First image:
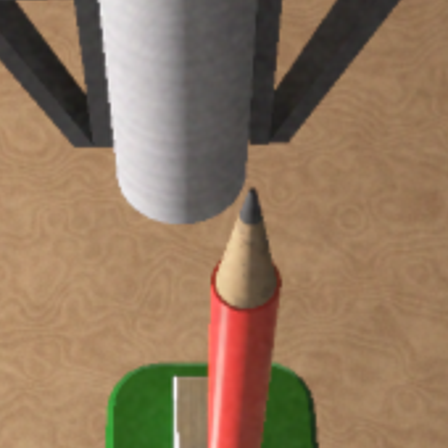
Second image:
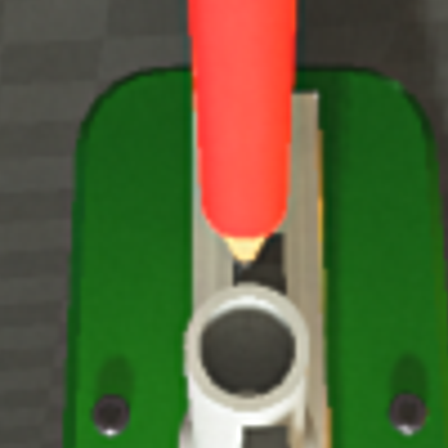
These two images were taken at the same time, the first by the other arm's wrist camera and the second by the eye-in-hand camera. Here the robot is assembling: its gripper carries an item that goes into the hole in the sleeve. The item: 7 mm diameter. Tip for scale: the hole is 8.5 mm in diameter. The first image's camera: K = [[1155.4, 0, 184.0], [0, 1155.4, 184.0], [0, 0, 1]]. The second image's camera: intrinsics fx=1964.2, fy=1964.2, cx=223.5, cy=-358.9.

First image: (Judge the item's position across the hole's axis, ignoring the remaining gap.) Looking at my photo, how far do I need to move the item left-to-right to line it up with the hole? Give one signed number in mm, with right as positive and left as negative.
-6.1 mm
